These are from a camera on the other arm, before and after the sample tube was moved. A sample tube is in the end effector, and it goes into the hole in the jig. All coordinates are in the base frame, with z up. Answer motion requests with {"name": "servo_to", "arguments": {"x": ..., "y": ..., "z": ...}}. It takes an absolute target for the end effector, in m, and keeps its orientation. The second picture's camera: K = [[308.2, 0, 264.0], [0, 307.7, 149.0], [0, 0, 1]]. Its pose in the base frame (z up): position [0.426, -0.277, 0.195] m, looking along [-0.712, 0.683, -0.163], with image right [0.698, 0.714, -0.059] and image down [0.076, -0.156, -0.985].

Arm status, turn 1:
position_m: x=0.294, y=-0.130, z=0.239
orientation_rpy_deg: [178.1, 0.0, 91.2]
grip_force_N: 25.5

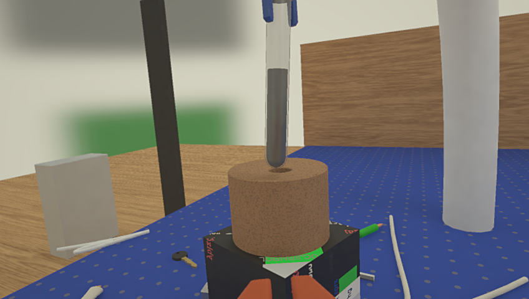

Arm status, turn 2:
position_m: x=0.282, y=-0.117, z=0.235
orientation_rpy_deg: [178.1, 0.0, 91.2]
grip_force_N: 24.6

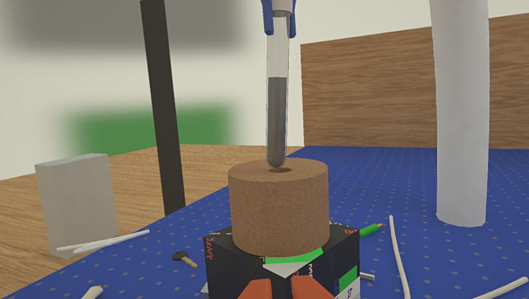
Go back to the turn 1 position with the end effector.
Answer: {"name": "servo_to", "arguments": {"x": 0.294, "y": -0.130, "z": 0.239}}
